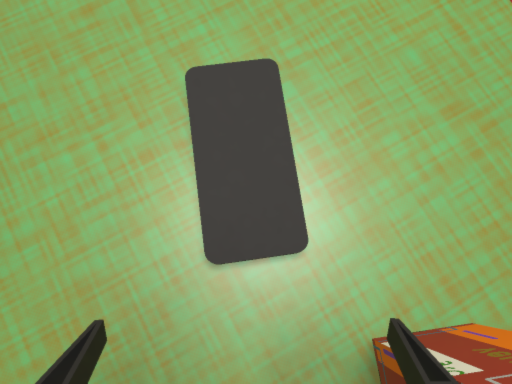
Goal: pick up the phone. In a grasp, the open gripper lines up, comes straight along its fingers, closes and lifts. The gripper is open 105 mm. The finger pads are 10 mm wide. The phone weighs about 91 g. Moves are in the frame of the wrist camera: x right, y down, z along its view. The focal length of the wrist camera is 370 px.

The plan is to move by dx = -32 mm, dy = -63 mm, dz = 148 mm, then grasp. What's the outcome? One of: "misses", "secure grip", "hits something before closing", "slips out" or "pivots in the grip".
hits something before closing

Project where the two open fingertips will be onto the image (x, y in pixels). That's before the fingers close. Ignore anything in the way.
(141, 176) and (278, 176)

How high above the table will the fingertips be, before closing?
3 mm

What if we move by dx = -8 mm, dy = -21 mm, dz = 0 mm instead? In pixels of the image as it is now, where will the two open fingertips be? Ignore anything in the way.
(82, 273) and (365, 272)
